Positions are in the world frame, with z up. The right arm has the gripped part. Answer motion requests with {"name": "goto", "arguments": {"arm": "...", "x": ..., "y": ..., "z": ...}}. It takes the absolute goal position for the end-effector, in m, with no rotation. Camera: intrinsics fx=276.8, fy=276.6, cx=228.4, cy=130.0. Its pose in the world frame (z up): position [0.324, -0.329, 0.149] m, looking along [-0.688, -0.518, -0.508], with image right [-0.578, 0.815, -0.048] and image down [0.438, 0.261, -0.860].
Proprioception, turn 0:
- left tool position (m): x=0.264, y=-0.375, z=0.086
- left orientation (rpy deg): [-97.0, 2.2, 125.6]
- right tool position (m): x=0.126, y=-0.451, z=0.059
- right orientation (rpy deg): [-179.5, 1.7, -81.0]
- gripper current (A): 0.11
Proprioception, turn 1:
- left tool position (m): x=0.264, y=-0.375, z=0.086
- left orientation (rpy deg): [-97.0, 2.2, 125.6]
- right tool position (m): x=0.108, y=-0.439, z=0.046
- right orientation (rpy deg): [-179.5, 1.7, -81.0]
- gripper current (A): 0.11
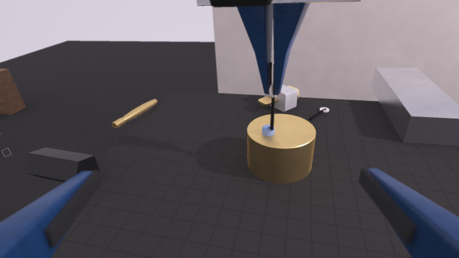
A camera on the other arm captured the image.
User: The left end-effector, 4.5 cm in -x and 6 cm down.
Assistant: {"name": "goto", "arguments": {"arm": "left", "x": 0.219, "y": -0.375, "z": 0.026}}
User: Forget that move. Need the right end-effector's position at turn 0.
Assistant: x=0.126, y=-0.451, z=0.059
